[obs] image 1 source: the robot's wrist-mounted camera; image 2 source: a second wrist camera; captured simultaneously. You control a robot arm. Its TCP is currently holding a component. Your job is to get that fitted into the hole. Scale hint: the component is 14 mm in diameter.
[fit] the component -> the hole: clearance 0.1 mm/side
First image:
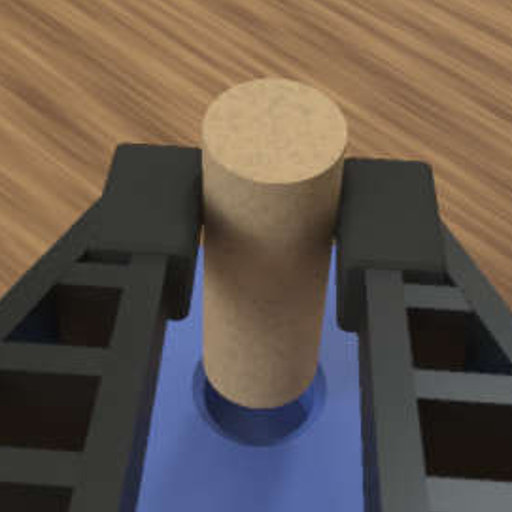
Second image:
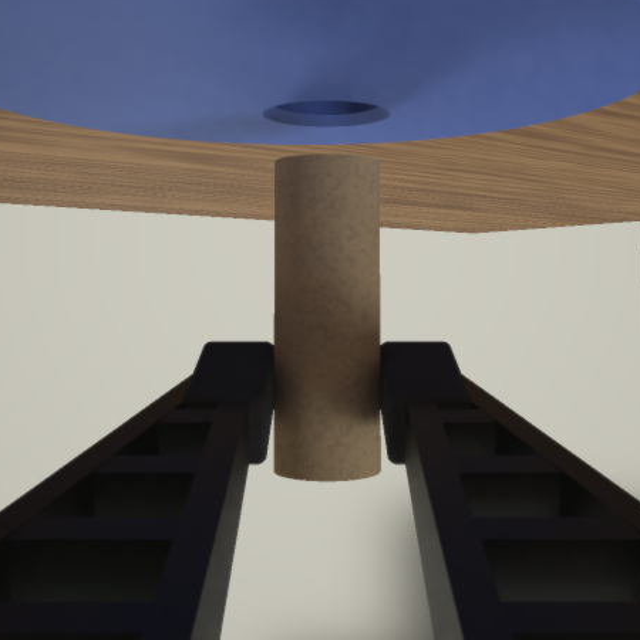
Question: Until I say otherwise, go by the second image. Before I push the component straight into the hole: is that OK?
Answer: Yes. It's lined up and straight, so push it straight in.
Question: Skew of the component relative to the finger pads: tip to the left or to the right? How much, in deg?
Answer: 0 degrees
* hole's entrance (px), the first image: (259, 386)
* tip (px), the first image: (260, 358)
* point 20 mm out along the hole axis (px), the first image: (265, 293)
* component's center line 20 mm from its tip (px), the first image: (266, 258)
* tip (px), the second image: (327, 162)
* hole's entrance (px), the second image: (326, 114)
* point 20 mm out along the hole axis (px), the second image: (326, 263)
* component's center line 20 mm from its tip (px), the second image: (327, 312)
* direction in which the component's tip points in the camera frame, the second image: [0.00, -1.00, 0.07]
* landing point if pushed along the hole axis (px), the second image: (327, 114)
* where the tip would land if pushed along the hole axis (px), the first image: (258, 386)
